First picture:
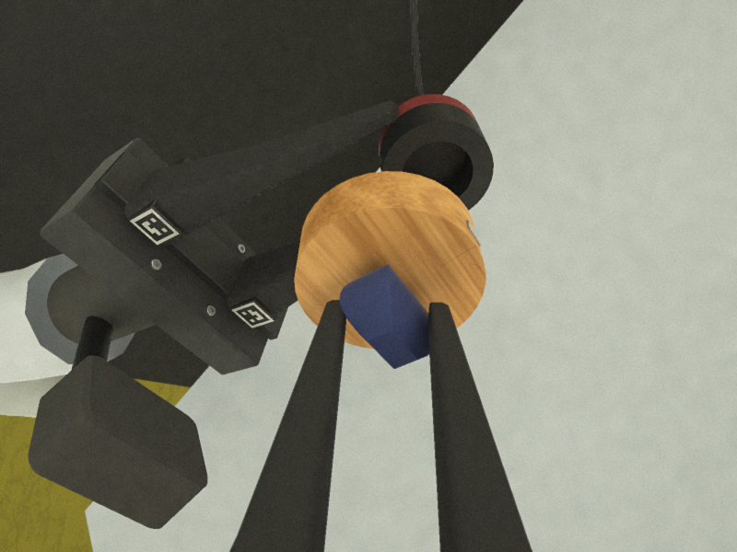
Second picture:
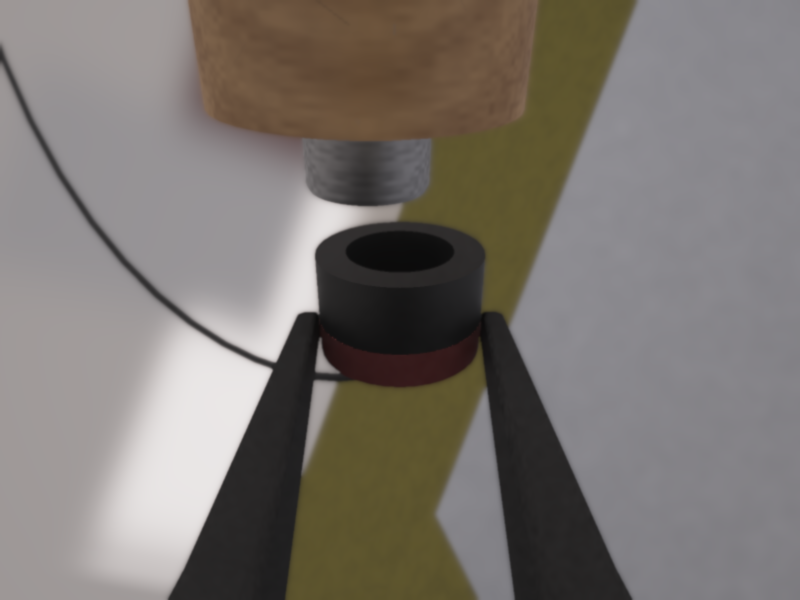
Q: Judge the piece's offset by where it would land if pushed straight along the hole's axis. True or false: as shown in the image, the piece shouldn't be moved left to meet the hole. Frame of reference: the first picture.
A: True
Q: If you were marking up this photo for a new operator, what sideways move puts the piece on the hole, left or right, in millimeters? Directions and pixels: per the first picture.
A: Right, 19.0 mm
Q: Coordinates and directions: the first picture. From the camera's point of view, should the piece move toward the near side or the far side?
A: Toward the near side.
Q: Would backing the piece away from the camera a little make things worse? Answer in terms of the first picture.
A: Yes
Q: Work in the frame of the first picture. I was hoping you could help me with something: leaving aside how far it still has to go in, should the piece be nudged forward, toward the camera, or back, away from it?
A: forward
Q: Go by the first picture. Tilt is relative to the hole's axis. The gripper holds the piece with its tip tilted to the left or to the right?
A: The tip is tilted to the right.
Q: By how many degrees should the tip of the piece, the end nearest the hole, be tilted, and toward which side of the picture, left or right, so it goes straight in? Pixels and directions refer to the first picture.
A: 2.0° to the left
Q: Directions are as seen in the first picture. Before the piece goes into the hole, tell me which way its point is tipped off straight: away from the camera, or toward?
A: Toward
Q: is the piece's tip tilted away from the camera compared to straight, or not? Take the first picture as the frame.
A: no
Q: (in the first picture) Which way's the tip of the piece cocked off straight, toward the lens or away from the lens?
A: Toward
